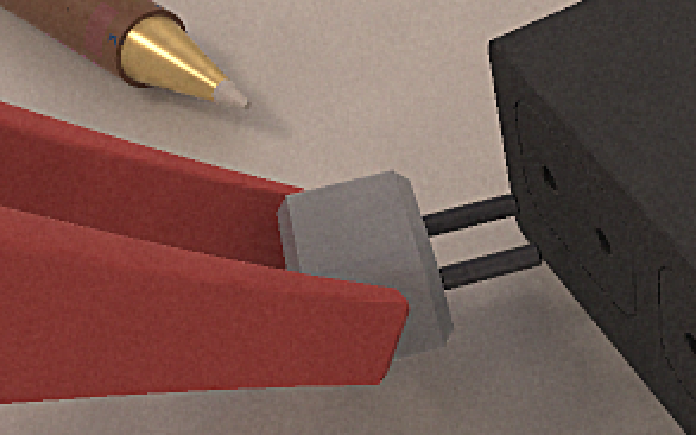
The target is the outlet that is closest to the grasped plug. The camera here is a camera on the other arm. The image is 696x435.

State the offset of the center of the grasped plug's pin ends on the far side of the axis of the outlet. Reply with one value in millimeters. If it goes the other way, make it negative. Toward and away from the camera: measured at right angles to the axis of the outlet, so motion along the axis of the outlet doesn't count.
+4.2
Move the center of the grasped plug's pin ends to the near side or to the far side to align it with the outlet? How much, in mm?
Near side, 4.2 mm
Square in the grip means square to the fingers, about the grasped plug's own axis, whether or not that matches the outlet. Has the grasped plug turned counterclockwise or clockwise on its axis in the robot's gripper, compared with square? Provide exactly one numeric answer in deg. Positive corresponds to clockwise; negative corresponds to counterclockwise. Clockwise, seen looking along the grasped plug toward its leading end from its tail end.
+1
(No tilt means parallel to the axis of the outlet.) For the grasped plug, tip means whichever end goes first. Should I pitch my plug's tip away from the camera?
Yes.
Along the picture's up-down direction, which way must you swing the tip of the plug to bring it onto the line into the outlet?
Upward
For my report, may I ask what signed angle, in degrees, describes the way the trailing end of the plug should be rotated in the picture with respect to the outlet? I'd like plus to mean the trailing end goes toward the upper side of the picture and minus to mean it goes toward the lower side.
-12°
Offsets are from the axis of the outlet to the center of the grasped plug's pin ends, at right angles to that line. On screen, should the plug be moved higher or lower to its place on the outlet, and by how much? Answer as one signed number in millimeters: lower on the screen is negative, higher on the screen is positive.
-0.9 mm
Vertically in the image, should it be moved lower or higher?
Lower
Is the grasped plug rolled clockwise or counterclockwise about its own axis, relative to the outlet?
Counterclockwise
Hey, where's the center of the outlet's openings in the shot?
(575, 209)
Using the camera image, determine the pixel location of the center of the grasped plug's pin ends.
(528, 227)
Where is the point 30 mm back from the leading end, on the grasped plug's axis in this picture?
(367, 269)
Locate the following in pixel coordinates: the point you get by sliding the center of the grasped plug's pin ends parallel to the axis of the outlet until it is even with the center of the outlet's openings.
(567, 208)
